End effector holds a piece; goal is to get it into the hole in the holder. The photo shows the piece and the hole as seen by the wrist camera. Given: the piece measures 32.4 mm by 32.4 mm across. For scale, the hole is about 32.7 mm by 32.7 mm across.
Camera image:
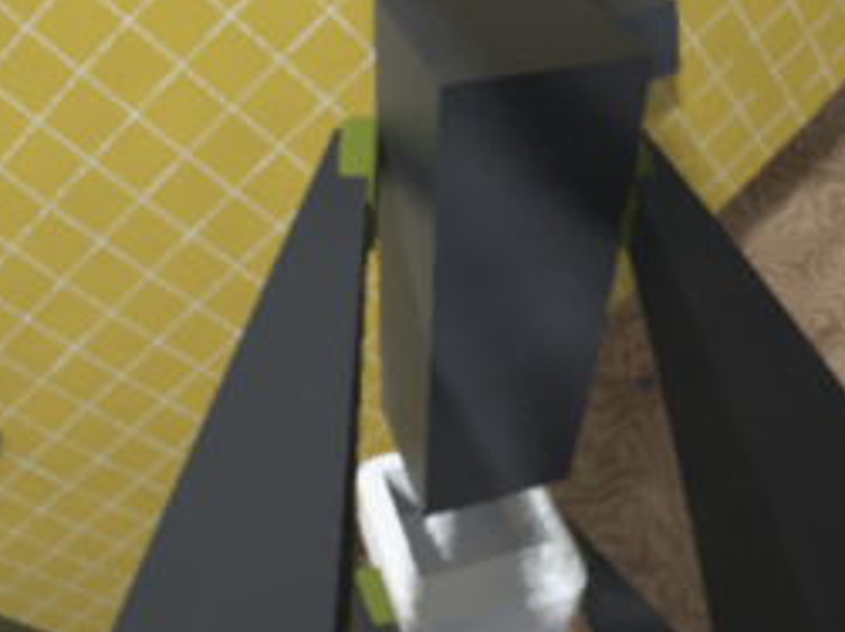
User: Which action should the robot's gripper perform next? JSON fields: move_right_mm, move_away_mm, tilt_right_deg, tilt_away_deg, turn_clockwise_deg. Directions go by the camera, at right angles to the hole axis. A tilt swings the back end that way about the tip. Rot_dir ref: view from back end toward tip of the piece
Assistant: {"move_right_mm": -0.1, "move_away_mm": -0.1, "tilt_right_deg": 0, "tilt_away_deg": 0, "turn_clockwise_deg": 0}
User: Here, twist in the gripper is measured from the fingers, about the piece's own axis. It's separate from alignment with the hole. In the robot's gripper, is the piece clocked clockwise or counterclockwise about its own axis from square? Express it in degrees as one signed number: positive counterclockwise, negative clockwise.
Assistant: 17
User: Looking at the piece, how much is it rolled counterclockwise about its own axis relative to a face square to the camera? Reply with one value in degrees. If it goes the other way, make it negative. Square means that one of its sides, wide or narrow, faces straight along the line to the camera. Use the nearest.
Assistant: 24
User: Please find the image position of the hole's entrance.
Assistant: (464, 506)
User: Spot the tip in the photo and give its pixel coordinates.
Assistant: (471, 441)
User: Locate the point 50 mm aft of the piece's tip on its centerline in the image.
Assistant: (487, 272)
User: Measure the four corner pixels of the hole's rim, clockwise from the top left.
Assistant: (380, 470), (503, 440), (552, 540), (419, 578)
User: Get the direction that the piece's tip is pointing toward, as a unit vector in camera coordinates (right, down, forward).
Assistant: [0.01, 0.87, 0.50]
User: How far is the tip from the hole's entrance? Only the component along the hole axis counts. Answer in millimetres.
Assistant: 26.1 mm
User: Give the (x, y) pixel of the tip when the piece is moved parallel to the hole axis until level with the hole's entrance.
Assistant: (464, 505)
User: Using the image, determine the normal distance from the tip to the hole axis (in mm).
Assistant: 0.1 mm
